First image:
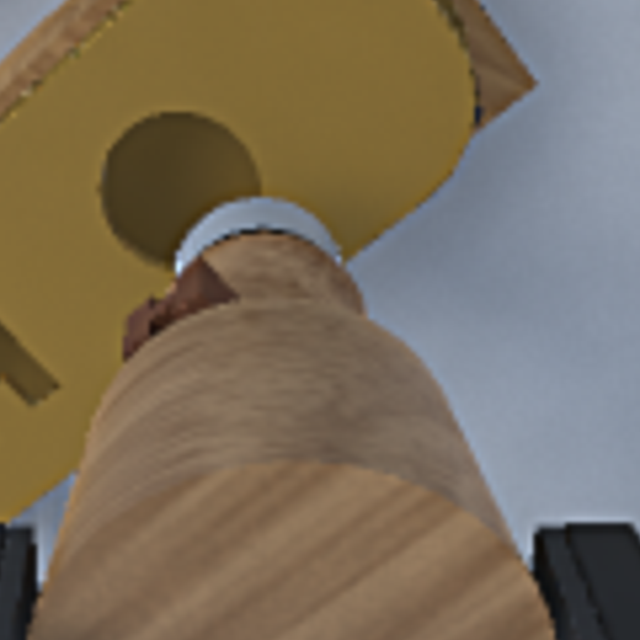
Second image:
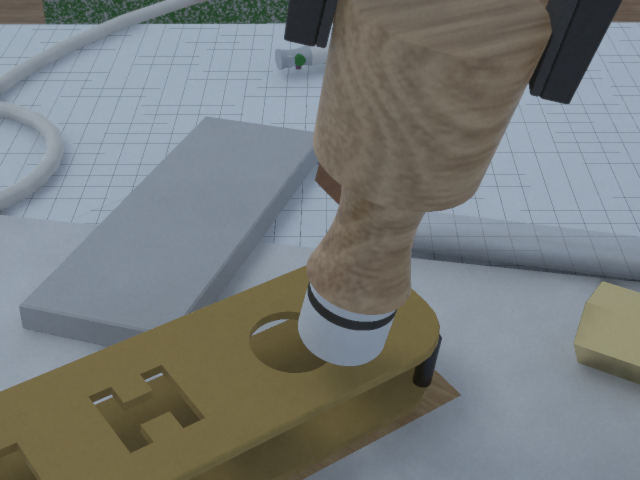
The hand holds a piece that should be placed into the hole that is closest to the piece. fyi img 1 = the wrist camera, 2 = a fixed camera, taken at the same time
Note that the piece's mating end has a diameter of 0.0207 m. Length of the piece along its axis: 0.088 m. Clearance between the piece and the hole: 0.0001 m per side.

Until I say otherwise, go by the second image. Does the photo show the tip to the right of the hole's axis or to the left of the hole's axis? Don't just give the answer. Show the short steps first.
Tip at [340, 334], hole at [292, 341]
Gap along the axis ≈ 10.9 mm
Pushed straight in, it lands at [335, 367]
Its miss has a component of 46.4 px right
Scale that way ≈ 4.16 px/mm
Offset = 46.4 / 4.16 = 11.2 mm
Answer: Right
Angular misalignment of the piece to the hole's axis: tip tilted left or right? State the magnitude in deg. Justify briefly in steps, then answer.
Tip at [340, 334]
50 mm back along its center line: [394, 164]
If it were straight, that would be at [369, 160]
The difference has a component of 26.1 px right
At about 4.91 px/mm, that's 26.1 / 4.91 = 5.3 mm
Its tail end leans asin(5.3 / 50) = 6° that way, so its tip points left
Answer: 6° left
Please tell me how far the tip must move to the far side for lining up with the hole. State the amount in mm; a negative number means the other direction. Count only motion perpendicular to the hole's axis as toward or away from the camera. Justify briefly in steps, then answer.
The second image: tip at [340, 334], hole at [292, 341]
The first image: tip at [258, 277], hole at [180, 194]
Let g be the gap along the axis, d the offset away from the second image's camera, and s the offset to the right in the second image
s ≈ 11.1 mm
In the second image it looks 3.0 mm out along the axis: 0.71 g + 0.71 d - 0.02 s = 3.0
In the first image it looks 5.4 mm out along the axis: 0.32 g - 0.88 d - 0.34 s = 5.4
Solving: g = 11.0 mm, d = -6.4 mm
Answer: 6.4
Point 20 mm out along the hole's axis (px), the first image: [159, 246]
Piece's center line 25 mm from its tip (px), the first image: [264, 358]
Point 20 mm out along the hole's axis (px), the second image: [299, 280]
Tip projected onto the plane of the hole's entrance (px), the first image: [265, 248]
